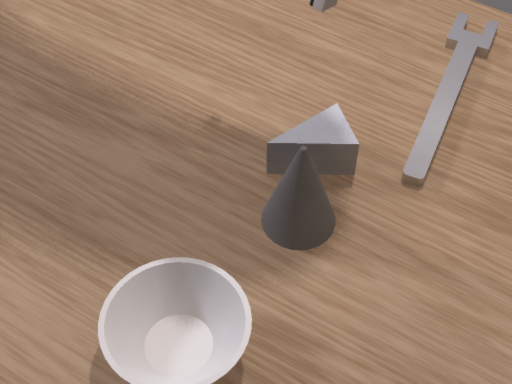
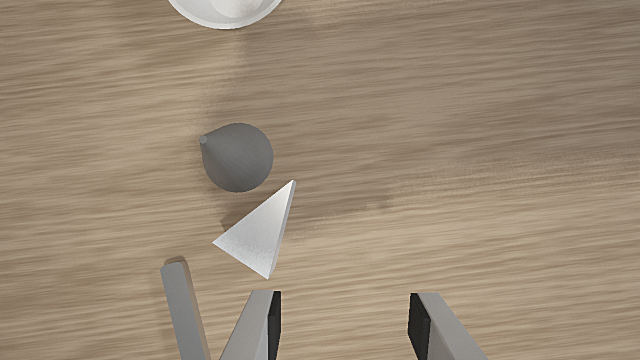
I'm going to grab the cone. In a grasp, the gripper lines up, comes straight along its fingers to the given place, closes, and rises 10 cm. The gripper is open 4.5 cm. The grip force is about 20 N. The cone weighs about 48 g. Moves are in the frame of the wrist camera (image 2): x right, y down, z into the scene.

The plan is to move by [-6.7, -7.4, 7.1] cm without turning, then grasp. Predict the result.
It's held firmly, and lifts cleanly.

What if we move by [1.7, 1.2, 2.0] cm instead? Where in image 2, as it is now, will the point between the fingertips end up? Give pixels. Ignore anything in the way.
[381, 320]

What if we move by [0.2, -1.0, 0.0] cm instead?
[351, 282]

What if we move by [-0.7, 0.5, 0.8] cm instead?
[326, 315]

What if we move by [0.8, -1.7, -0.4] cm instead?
[370, 266]
